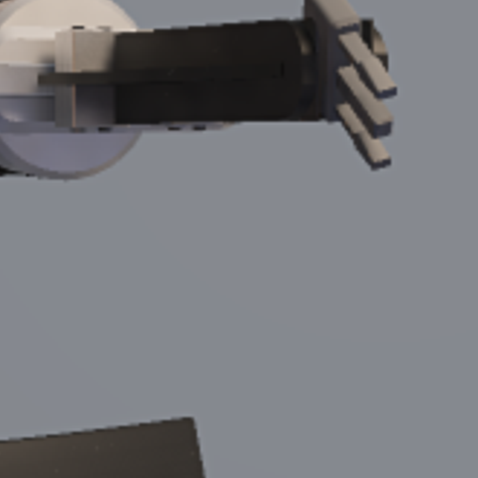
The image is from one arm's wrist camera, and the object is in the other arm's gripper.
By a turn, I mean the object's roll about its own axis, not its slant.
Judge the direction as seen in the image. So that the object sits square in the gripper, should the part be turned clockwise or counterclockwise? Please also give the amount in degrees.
18° clockwise
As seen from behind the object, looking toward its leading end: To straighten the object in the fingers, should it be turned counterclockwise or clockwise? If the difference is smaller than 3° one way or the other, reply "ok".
counterclockwise
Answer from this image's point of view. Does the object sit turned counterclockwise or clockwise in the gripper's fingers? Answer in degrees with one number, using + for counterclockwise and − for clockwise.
18
